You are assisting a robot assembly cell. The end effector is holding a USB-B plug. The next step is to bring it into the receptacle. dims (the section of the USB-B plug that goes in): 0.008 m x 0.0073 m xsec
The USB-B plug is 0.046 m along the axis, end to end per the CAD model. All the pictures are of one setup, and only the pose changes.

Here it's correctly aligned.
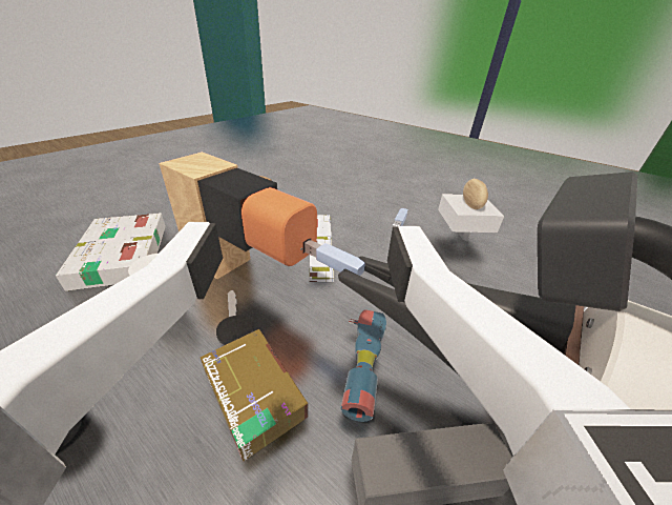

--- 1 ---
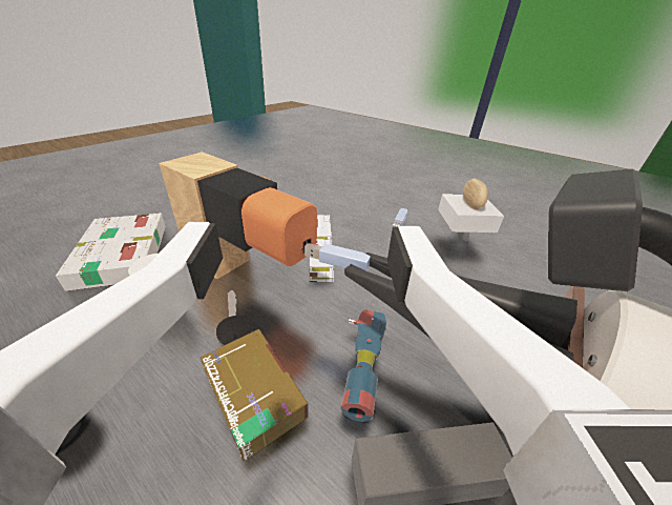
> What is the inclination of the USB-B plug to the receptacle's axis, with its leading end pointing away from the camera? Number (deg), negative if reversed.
-10

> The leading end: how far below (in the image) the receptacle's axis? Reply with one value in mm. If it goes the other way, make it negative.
2.6

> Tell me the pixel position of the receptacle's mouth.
(307, 245)

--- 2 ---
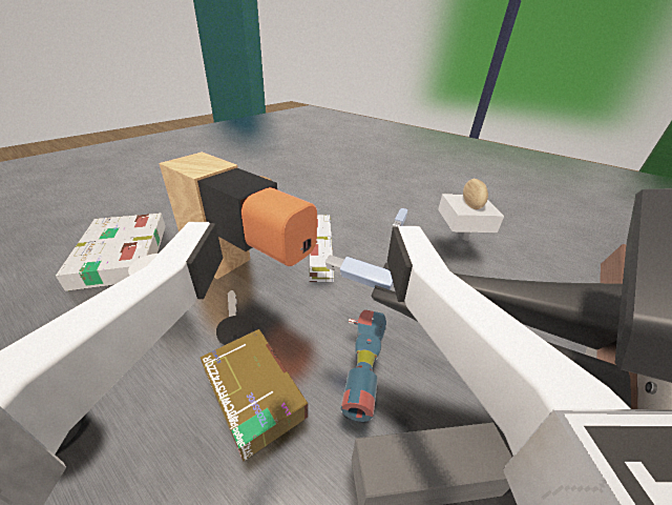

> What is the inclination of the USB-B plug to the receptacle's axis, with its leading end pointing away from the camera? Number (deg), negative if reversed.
-7

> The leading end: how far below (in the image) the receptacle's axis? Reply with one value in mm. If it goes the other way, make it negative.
3.8

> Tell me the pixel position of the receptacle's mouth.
(307, 245)

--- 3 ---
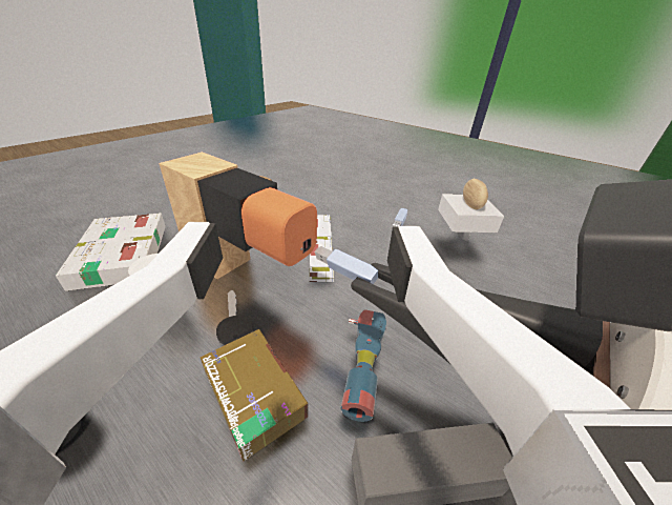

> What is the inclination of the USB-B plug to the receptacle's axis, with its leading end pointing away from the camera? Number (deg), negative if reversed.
0

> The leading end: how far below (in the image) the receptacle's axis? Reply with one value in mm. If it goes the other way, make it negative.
0.9

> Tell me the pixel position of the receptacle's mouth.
(307, 245)

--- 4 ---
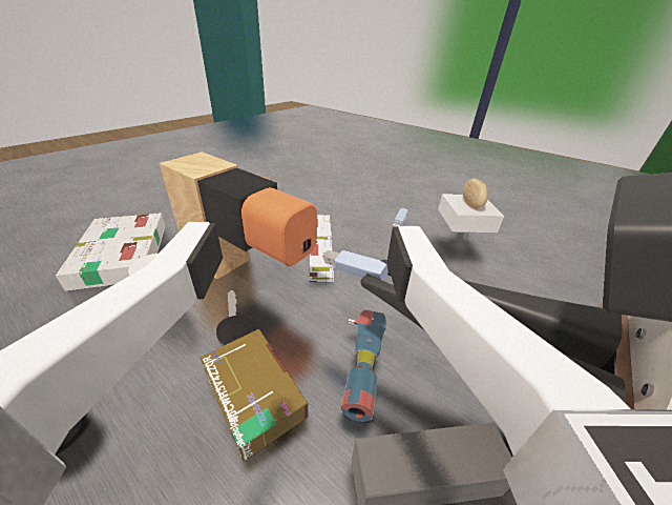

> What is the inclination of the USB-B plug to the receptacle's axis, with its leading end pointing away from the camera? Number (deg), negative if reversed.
7

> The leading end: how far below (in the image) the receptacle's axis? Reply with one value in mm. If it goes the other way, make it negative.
1.3

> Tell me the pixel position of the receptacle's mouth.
(307, 245)

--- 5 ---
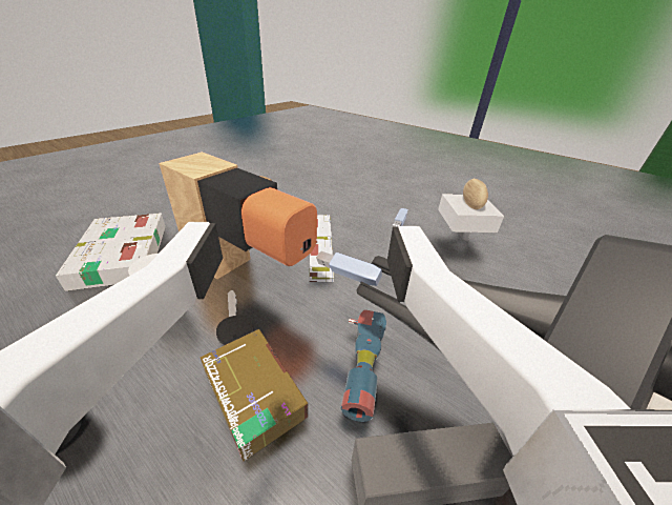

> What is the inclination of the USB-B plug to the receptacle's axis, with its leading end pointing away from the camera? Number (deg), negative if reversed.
-2

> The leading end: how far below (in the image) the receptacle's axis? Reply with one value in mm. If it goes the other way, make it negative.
3.9

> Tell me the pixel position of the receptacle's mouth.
(307, 245)

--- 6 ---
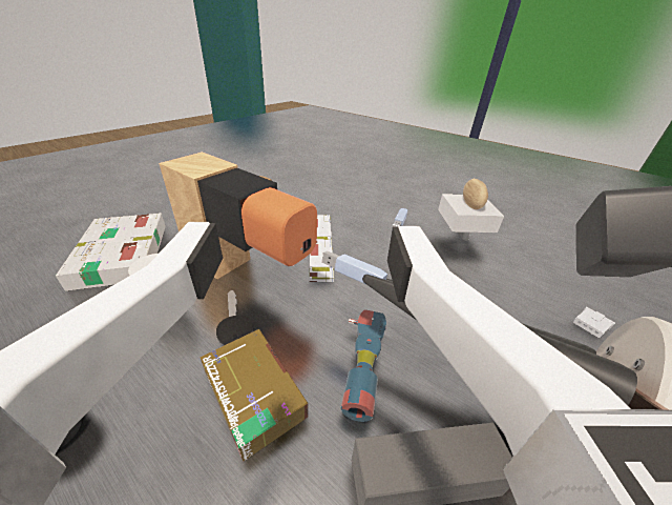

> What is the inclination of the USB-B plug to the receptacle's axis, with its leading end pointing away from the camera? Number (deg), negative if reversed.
-3

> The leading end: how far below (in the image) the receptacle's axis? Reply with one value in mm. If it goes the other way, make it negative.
1.6

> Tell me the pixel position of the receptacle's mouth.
(307, 245)

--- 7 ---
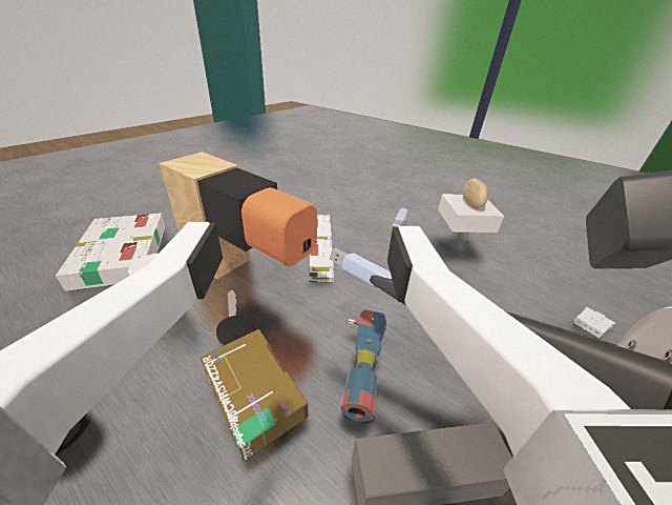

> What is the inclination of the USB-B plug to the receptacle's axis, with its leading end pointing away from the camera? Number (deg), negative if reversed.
1

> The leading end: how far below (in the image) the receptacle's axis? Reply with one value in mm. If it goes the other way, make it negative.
-2.7

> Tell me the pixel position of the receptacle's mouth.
(307, 245)
